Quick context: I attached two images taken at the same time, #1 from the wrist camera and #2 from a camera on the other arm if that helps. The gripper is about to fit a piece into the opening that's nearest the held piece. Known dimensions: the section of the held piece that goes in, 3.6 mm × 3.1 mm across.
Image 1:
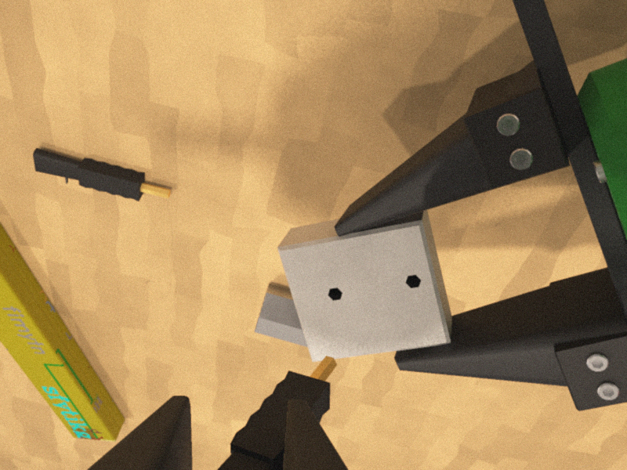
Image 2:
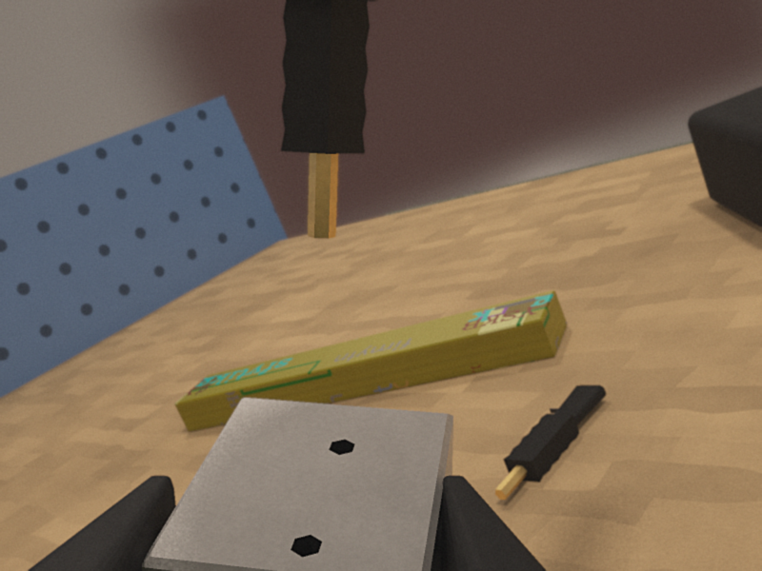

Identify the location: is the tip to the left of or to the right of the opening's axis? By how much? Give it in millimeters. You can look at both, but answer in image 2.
left, 1.6 mm

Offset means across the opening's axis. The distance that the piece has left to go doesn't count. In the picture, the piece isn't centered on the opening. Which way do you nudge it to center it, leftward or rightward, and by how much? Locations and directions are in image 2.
Rightward, 1.6 mm

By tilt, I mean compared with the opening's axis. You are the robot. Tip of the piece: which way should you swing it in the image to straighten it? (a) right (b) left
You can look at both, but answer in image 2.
a

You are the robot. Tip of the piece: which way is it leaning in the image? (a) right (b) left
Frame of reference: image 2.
b

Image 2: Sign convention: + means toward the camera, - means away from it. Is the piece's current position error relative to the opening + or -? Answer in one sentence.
The error is +.

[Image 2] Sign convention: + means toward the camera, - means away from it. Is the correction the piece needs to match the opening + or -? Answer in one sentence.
The correction is -.

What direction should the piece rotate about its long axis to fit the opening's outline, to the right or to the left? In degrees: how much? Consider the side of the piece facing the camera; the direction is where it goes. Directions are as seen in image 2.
right, 17.5°

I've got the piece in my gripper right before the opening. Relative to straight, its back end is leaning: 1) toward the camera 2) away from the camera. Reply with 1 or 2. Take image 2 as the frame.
2

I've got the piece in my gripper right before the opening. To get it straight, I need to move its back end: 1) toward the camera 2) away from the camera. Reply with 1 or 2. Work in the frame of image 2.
1
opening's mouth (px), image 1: x=335, y=294
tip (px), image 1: x=329, y=362
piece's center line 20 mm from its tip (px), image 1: x=288, y=417
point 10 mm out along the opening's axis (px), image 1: x=328, y=311
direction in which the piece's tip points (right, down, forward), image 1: [0.42, -0.36, 0.83]
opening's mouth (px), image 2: x=341, y=447
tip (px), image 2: x=321, y=236
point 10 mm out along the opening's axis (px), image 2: x=339, y=389
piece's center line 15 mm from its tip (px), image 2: x=324, y=116
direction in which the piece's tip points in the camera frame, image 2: [-0.04, 0.98, 0.19]
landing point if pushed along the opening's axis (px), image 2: x=332, y=469
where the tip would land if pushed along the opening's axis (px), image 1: x=355, y=291

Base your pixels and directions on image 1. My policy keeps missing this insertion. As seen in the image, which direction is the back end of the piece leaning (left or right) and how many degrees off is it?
Left, 11.3 degrees
